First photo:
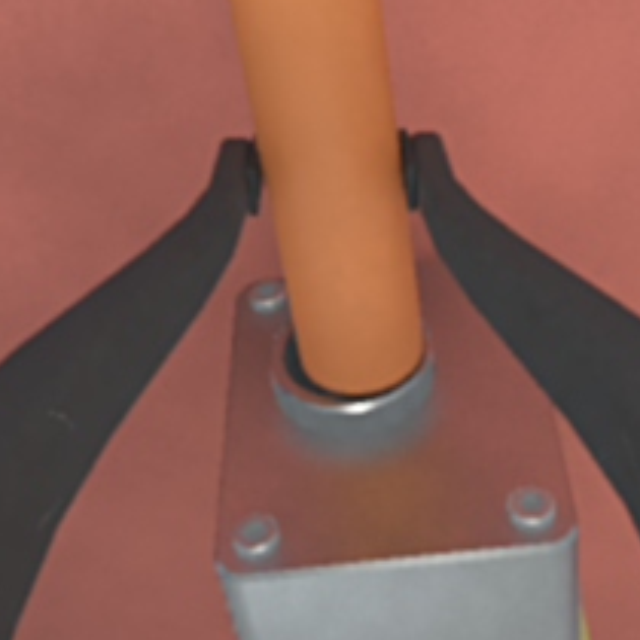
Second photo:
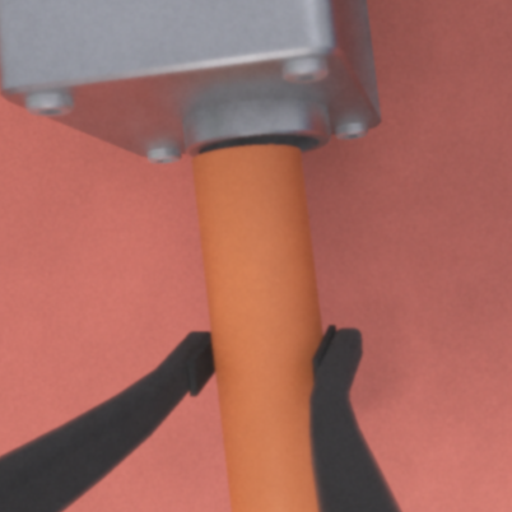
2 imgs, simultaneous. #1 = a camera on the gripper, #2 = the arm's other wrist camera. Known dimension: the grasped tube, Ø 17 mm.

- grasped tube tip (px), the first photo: [361, 347]
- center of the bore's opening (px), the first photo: [349, 348]
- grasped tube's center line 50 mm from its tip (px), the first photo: [310, 31]
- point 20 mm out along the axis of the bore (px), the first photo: [330, 237]
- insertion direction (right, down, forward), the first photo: [0.12, 0.82, 0.55]
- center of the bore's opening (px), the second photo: [259, 147]
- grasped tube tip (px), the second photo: [246, 156]
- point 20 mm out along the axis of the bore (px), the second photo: [274, 271]
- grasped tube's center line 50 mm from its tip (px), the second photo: [283, 472]
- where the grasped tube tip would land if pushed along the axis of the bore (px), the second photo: [245, 147]
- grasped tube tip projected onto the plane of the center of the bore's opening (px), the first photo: [362, 354]
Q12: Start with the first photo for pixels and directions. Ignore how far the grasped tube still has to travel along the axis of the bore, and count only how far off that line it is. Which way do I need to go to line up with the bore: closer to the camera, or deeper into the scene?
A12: Deeper into the scene.
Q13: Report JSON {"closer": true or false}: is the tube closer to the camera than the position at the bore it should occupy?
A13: {"closer": true}
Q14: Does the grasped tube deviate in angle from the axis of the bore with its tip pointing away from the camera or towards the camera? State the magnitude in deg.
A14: 0°
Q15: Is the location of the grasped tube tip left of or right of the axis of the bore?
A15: right
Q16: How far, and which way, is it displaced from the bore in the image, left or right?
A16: 1.8 mm right
